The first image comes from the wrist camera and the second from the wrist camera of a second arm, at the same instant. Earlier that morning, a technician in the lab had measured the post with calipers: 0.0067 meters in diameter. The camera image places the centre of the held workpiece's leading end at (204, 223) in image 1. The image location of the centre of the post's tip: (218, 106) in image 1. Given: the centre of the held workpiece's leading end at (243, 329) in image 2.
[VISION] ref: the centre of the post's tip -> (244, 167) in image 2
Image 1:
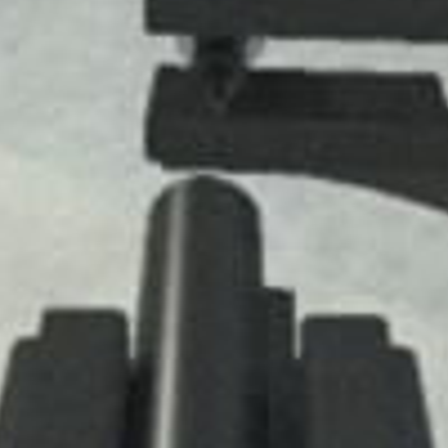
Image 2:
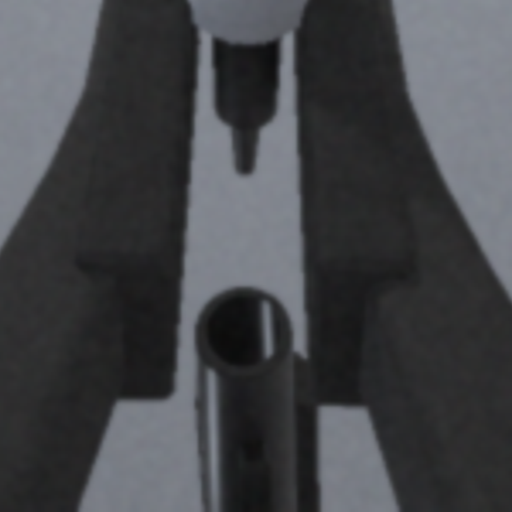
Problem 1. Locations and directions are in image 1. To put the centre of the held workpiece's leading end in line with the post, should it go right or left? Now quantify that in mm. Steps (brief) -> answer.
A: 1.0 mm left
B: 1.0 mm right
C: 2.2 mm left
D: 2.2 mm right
Leading end at (204, 223), post at (218, 106)
Gap along the axis ≈ 23.5 mm
Pushed straight on, it lands at (208, 106)
Its miss has a component of 9.7 px left
Scale that way ≈ 9.48 px/mm
Offset = 9.7 / 9.48 = 1.0 mm
So: B

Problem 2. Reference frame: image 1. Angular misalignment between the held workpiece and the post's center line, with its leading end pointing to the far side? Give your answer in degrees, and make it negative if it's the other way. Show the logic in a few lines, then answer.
If it were straight, the held workpiece would be seen about 31° from end-on
It's seen about 34° from end-on
Its back end leans 34 - 31 = 3° to the far side, so its leading end points to the near side
So: -3

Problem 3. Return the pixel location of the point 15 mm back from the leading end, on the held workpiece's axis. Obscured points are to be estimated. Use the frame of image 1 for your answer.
(200, 330)

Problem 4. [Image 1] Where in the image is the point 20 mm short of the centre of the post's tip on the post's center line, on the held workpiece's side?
(216, 202)

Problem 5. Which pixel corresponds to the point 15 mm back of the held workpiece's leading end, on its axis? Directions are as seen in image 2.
(247, 425)

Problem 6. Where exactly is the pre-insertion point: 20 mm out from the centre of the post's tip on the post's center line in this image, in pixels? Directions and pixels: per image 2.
(242, 315)

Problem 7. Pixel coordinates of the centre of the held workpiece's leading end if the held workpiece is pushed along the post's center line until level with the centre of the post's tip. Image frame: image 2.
(245, 159)
